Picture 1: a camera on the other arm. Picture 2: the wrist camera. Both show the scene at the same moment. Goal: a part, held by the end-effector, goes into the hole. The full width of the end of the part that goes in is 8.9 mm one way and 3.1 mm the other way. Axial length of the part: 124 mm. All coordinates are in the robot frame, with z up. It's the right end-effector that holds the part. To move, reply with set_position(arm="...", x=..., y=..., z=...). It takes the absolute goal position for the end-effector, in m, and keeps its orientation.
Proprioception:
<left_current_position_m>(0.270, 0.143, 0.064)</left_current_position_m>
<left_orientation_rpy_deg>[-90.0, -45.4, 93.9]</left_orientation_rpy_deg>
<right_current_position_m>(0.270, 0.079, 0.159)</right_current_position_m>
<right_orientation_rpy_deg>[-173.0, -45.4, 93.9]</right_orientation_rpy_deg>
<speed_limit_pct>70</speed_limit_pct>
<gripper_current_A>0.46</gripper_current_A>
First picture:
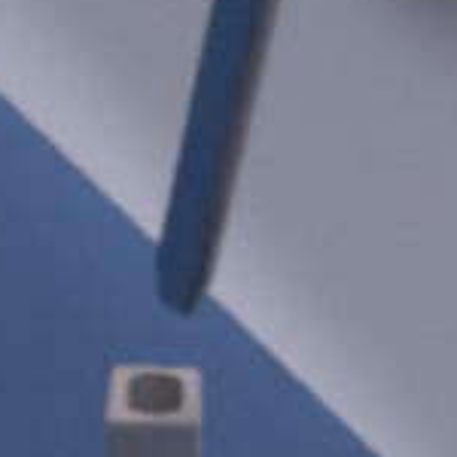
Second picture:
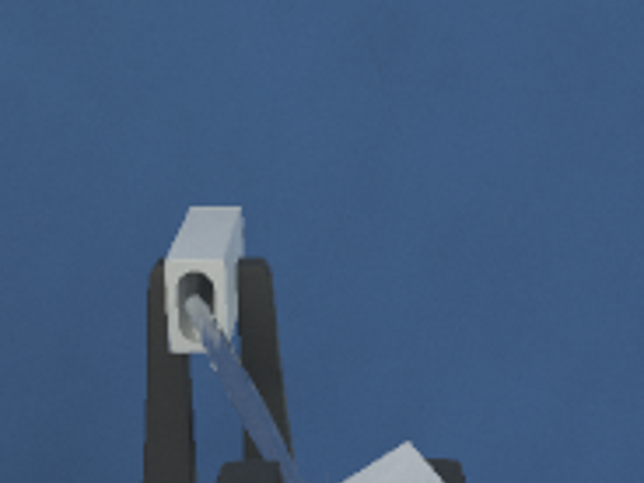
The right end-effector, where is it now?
(0.270, 0.079, 0.159)

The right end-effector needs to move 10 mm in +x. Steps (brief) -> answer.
Now at (0.270, 0.079, 0.159)
Move by (0.010, 0.000, 0.000)
x: 0.270 + 0.010 = 0.280
y: 0.079 + 0.000 = 0.079
z: 0.159 + 0.000 = 0.159
Final answer: set_position(arm="right", x=0.280, y=0.079, z=0.159)
